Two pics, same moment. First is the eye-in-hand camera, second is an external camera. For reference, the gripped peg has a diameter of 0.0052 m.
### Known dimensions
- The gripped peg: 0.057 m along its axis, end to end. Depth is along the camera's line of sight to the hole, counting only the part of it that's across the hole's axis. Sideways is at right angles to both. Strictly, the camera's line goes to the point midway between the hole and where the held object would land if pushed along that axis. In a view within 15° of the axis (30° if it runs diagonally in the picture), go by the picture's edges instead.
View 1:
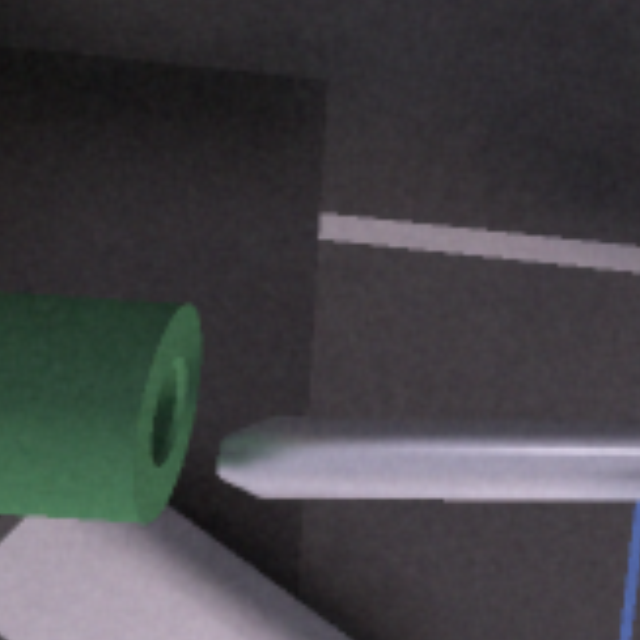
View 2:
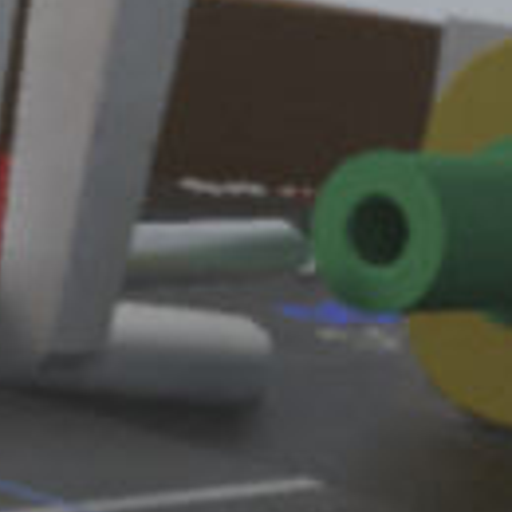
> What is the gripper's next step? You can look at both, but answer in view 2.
Tilt the gripped peg's tail end 4° away from the camera, pivoting on its leading end. Move the gripped peg 1.4 mm up in the image and 5.9 mm towards the camera. Then push it straight in.
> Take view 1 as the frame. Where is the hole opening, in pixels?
[169, 411]
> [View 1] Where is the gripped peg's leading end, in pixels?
[224, 456]
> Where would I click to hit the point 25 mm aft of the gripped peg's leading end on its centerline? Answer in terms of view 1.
[581, 459]
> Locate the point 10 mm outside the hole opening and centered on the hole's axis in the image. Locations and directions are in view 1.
[316, 421]
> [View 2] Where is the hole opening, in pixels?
[376, 233]
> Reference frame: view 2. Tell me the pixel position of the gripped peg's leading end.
[299, 251]
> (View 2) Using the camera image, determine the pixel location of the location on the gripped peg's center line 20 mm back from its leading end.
[155, 258]
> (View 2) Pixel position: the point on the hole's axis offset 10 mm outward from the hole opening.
[304, 234]
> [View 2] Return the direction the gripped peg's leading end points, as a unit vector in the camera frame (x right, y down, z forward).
[0.52, 0.04, 0.85]
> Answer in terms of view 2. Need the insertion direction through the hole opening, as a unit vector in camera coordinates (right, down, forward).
[0.57, 0.06, 0.82]
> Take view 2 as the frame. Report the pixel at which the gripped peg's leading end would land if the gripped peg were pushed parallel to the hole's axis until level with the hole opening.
[319, 250]
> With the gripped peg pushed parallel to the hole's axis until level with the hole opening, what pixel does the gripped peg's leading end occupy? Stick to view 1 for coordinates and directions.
[182, 454]
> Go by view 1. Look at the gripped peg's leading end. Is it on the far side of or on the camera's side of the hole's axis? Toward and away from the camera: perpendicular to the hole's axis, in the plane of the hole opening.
far side
